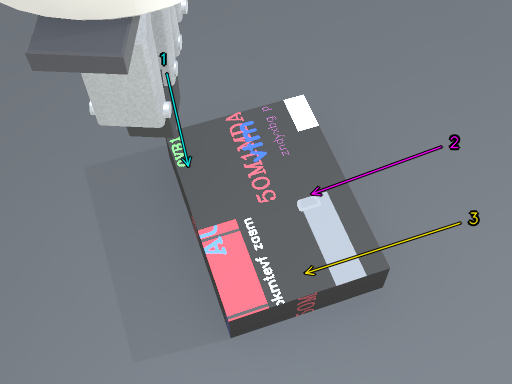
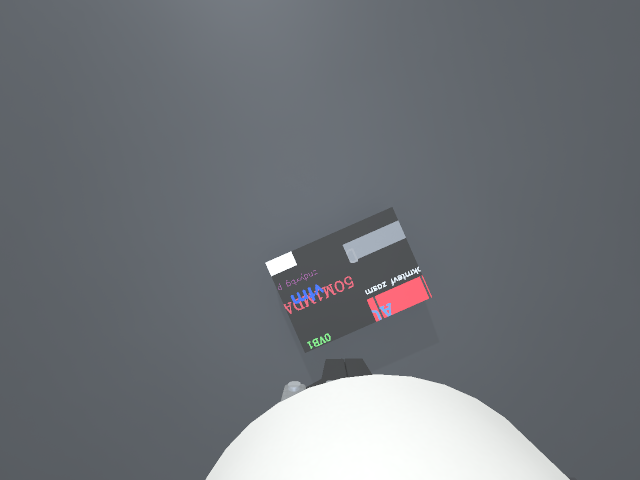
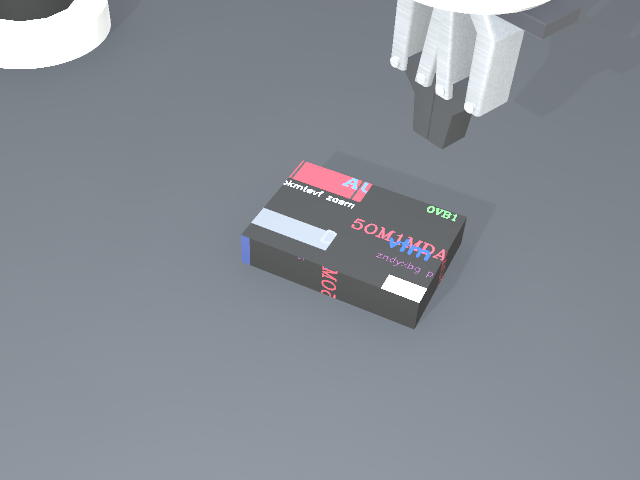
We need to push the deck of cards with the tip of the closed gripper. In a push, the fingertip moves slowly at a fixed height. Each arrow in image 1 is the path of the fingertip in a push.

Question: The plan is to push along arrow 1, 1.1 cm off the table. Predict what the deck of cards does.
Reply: It slides, and turns counterclockwise by about 20° (seen from above).
